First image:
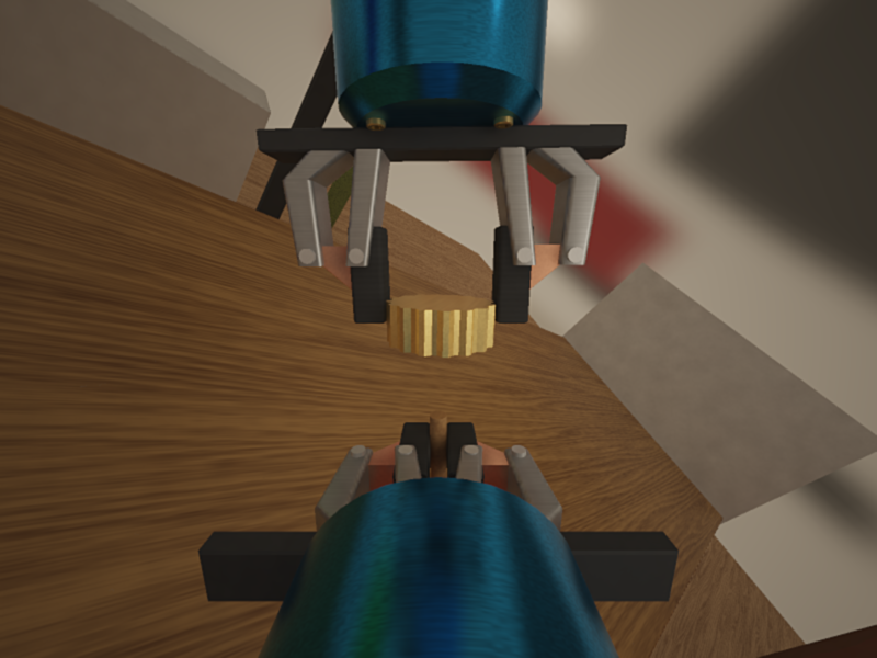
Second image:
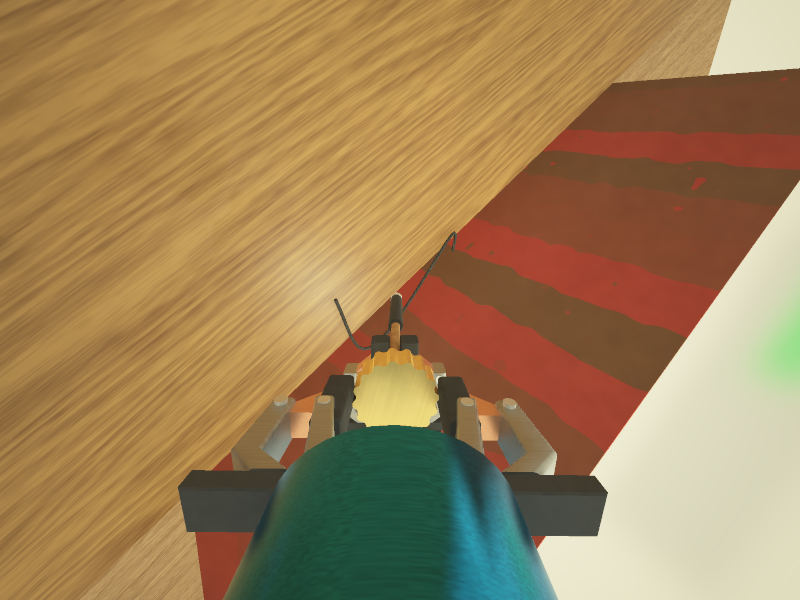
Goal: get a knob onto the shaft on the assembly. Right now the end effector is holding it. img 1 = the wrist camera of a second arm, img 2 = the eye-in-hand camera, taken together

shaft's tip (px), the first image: [438, 414]
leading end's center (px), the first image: [440, 340]
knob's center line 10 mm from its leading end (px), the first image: [440, 311]
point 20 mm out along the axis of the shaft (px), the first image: [437, 361]
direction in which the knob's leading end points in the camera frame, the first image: [-0.02, 0.97, 0.24]
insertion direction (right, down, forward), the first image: [0.01, 0.97, 0.24]
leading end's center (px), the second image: [395, 384]
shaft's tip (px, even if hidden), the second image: [394, 360]
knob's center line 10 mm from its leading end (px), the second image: [395, 396]
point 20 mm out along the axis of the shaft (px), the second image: [393, 379]
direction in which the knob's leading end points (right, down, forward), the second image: [-0.03, -0.24, 0.97]
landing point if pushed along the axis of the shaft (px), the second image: [396, 358]
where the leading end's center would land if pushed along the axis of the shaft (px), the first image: [440, 413]
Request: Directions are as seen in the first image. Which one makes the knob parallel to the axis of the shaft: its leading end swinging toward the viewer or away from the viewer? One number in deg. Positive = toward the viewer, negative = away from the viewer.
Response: 0
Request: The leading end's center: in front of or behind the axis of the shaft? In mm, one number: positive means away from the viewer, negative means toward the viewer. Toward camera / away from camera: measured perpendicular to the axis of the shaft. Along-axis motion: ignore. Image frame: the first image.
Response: 1
